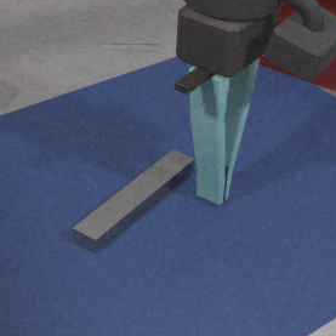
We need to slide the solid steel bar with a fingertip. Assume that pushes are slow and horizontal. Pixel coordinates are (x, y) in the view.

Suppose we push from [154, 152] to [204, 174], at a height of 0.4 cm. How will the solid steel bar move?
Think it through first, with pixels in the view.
In the view, it goes mostly right.
The center of mass is at [137, 198].
The push's line passes above the center of mass.
Pushing right, above the center of mass, turns it clockwise.
Answer: It slides, and turns clockwise by about 30° (seen from above).
